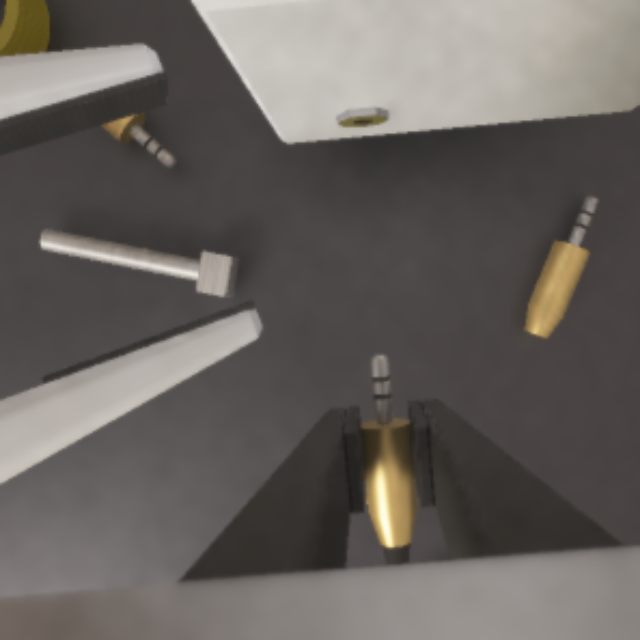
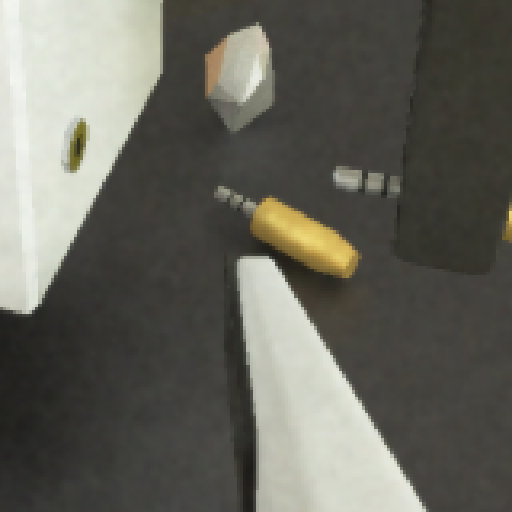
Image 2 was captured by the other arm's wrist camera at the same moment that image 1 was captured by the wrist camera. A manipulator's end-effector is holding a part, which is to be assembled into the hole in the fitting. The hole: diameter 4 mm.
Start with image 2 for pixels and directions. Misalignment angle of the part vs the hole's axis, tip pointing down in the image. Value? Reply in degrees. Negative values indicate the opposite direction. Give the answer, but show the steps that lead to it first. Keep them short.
Tip at [334, 176]
10 mm back along its center line: [396, 187]
If it were straight, that would be at [396, 188]
The difference has a component of 0.7 px up in the image
At about 6.25 px/mm, that's 0.7 / 6.25 = 0.1 mm
Its back end leans asin(0.1 / 10) = 1° that way, so its tip points down in the image
Answer: +1
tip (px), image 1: [378, 355]
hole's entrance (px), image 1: [363, 121]
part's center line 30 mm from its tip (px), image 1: [392, 499]
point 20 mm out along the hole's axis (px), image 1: [370, 228]
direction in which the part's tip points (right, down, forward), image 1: [-0.10, -0.98, -0.20]
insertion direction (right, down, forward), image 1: [-0.08, -0.98, -0.20]
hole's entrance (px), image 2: [78, 145]
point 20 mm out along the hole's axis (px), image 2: [188, 167]
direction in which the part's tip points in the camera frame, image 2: [-0.97, -0.15, 0.21]
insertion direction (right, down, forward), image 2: [-0.96, -0.16, 0.22]
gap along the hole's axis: 44.6 mm
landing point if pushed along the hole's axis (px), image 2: [77, 128]
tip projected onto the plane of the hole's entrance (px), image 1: [361, 117]
